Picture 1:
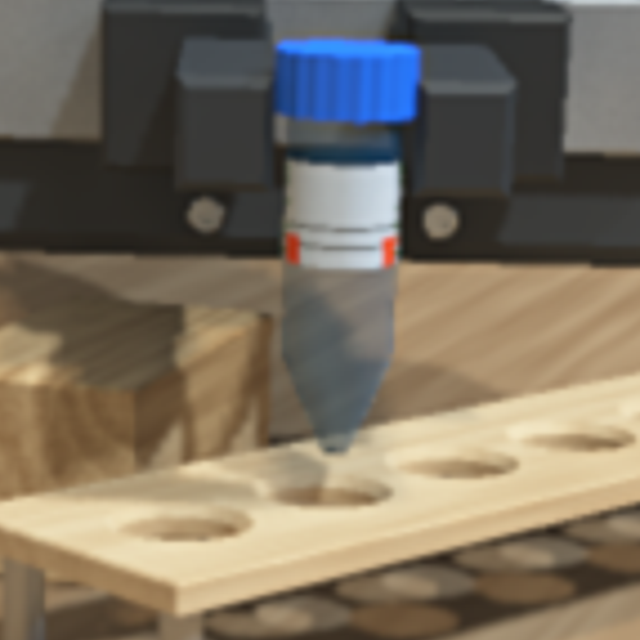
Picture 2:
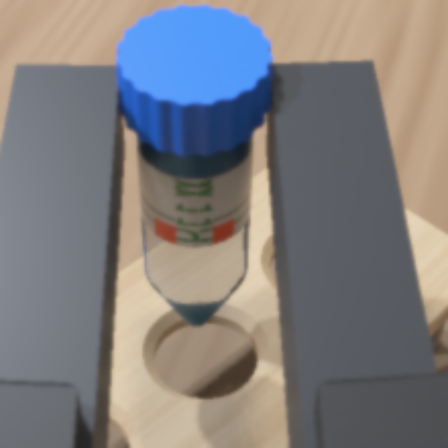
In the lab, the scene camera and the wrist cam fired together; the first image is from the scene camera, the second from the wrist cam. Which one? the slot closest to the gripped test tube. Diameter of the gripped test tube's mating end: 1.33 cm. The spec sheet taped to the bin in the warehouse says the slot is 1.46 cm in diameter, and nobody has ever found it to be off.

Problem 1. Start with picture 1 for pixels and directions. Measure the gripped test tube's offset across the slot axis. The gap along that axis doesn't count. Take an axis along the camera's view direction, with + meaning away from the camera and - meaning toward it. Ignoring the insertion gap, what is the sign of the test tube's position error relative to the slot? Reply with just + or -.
-
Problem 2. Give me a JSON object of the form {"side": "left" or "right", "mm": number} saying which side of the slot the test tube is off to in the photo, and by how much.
{"side": "right", "mm": 1.3}
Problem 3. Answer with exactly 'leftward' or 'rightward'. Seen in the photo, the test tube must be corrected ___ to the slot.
leftward
